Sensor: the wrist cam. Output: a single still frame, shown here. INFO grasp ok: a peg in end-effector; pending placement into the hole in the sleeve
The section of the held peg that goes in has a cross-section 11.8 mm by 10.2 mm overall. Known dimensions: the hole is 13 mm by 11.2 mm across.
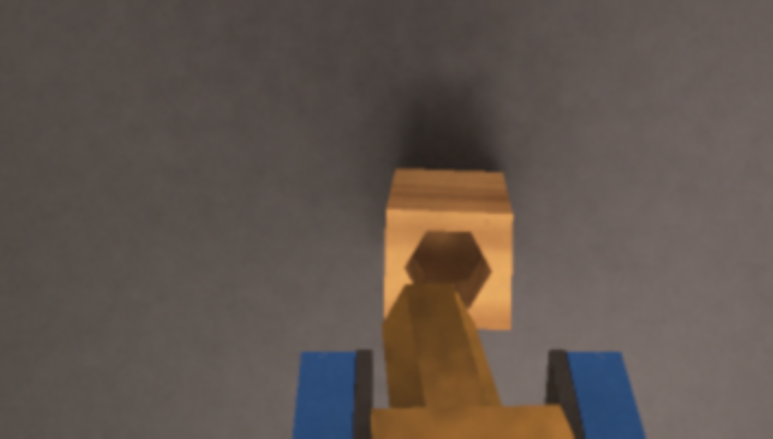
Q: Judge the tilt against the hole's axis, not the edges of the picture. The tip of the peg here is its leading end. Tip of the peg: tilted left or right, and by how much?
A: Left by 6°

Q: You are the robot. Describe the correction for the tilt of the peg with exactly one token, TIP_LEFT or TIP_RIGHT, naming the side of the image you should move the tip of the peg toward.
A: TIP_RIGHT

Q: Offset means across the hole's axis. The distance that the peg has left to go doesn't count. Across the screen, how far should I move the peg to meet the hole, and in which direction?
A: 2.5 mm to the right

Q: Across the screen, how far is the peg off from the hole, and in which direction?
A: 2.5 mm to the left

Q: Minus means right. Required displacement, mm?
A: -2.5 mm
